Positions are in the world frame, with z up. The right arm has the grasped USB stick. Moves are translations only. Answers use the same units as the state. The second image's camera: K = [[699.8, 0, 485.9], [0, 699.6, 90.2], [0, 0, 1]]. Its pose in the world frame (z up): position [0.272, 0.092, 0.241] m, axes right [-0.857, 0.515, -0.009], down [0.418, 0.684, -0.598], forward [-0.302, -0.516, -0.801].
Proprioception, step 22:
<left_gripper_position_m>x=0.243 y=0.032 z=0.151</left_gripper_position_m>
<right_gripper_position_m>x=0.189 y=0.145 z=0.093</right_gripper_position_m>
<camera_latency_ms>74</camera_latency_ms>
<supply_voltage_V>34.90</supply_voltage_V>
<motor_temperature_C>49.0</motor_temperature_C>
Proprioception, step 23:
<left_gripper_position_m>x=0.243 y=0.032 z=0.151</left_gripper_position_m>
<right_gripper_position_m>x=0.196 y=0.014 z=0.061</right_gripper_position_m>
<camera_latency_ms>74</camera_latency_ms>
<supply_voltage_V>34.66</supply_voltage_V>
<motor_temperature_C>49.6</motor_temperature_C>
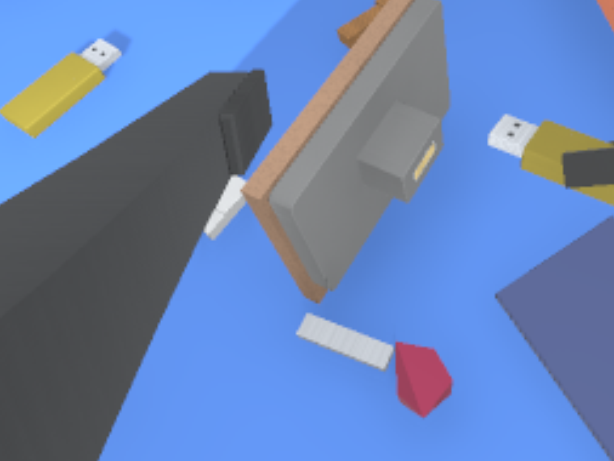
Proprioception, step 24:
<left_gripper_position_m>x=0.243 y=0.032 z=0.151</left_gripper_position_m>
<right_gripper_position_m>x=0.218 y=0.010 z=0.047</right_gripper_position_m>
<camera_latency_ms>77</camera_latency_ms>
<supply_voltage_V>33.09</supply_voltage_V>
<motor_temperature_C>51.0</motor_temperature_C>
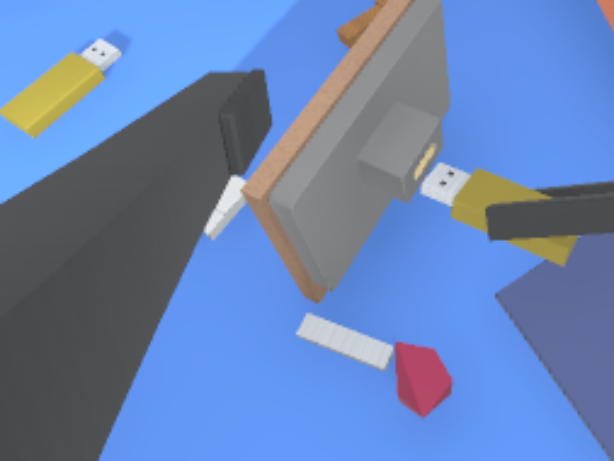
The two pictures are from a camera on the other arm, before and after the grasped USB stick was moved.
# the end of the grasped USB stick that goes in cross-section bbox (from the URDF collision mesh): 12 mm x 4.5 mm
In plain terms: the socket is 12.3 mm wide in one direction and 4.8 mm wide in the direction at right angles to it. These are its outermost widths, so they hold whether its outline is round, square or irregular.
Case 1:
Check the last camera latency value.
77 ms
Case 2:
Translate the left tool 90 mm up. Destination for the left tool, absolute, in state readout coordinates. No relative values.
x=0.243 y=0.032 z=0.241
